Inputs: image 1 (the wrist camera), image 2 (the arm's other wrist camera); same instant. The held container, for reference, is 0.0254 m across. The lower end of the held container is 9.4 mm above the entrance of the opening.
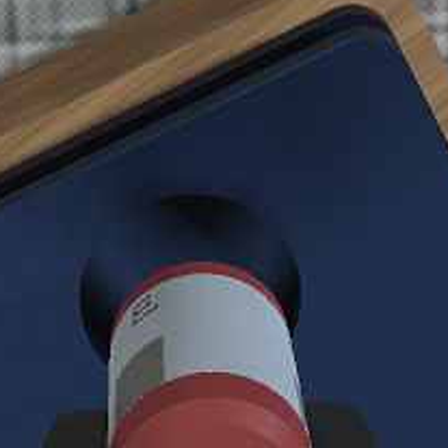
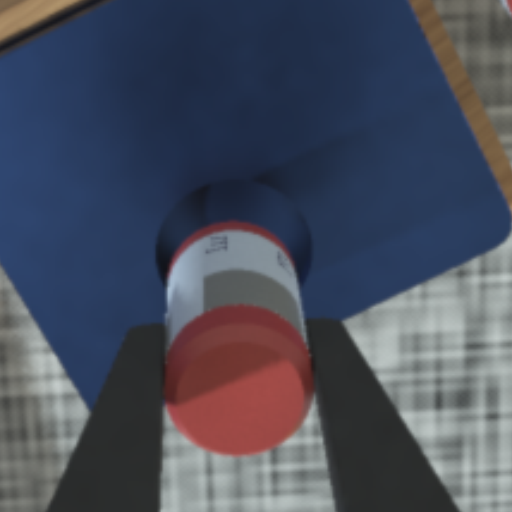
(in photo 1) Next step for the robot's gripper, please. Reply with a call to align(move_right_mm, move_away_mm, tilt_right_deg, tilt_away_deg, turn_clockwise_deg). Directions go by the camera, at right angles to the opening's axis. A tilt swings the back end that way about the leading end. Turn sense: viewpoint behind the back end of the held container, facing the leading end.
align(-0.9, -0.8, 0, 1, 0)
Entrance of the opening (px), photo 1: (190, 297)
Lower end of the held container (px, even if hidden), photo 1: (199, 336)
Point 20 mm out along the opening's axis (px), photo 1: (195, 374)
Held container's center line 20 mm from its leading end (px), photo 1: (206, 419)
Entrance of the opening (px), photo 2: (234, 252)
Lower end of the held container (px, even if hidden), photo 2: (231, 274)
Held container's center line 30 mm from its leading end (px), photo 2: (238, 371)
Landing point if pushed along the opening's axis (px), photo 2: (229, 249)
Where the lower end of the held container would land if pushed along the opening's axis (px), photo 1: (196, 302)
